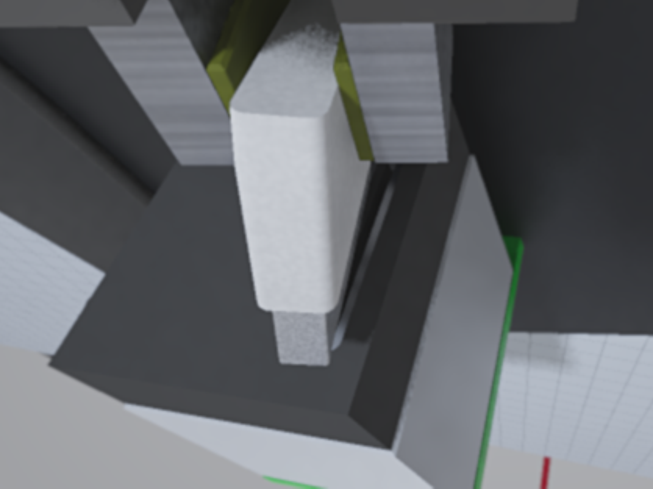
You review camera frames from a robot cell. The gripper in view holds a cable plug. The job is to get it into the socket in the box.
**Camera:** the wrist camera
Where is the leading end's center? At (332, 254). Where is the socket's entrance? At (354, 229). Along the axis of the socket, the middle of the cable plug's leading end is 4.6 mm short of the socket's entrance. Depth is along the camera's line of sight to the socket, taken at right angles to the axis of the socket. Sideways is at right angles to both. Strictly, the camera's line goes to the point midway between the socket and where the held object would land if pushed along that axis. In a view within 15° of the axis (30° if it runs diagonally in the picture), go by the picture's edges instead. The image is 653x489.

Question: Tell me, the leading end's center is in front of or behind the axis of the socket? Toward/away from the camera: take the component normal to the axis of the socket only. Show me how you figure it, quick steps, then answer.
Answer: Leading end at (332, 254), socket at (354, 229)
Gap along the axis ≈ 4.6 mm
Pushed straight in, it lands at (344, 270)
Its miss has a component of 27.0 px toward the viewer
Scale that way ≈ 5.28 px/mm
Offset = 27.0 / 5.28 = 5.1 mm
So: In front
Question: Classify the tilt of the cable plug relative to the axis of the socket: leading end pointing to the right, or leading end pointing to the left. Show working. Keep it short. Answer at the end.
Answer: Leading end at (332, 254)
30 mm back along its center line: (323, 74)
If it were straight, that would be at (226, 116)
The difference has a component of 104.0 px to the right
At about 9.46 px/mm, that's 104.0 / 9.46 = 11.0 mm
Its rear end leans asin(11.0 / 30) = 22° that way, so its leading end points to the left
So: Left
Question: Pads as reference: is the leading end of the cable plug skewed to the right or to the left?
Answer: Left
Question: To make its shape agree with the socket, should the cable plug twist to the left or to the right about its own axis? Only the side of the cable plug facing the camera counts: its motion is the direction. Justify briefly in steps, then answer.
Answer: Across its leading end, its midline runs from (311, 253) to (353, 256)
Matched to the socket, that would run from (313, 250) to (351, 259)
So it's rolled about 12° to the right
So: Left
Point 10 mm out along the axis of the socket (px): (330, 192)
